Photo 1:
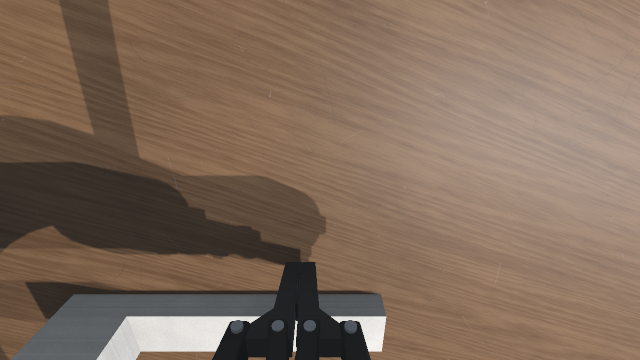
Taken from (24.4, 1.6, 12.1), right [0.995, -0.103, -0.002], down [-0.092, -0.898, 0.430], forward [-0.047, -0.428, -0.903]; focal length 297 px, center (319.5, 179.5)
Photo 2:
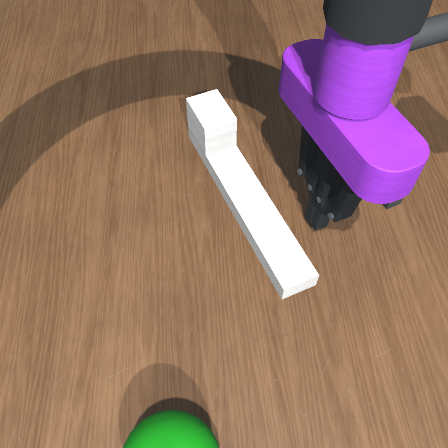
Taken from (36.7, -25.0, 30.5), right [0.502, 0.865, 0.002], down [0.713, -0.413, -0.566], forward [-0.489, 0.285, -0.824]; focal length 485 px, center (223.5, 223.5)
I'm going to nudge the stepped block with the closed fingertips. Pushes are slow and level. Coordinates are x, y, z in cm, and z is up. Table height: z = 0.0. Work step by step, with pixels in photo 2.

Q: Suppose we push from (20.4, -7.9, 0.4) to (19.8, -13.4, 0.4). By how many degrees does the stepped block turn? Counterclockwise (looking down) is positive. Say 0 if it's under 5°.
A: Center of mass: (235, 173)
Path: (308, 202) to (243, 226)
Looking along the push, its line passes 4.2 cm left of the center of mass.
Pushing on the left turns it clockwise.
Answer: -22
